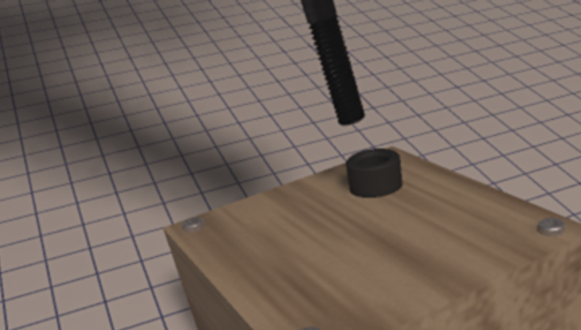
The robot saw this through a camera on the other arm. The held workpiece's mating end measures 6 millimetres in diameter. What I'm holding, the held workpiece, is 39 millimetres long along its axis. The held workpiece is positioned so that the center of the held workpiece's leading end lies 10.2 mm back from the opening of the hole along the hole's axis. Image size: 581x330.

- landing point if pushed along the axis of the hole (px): (358, 167)
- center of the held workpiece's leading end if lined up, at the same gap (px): (366, 111)

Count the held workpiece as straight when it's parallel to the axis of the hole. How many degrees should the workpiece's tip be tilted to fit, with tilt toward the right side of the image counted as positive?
-9°

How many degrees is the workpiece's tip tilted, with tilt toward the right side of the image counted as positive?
9°

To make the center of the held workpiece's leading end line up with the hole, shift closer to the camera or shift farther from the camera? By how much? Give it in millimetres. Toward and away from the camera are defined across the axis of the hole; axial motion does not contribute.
4.3 mm farther

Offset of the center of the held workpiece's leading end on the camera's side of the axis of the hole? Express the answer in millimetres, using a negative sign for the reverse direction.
4.3
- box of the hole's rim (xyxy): [357, 151, 388, 164]
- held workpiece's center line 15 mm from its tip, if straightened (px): (341, 40)
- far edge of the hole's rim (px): (371, 152)
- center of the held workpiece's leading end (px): (352, 119)

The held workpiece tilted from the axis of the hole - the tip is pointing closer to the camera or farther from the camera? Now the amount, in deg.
2 deg farther

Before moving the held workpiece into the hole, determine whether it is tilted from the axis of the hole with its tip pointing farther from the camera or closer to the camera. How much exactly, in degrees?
2 deg farther
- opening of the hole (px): (372, 157)
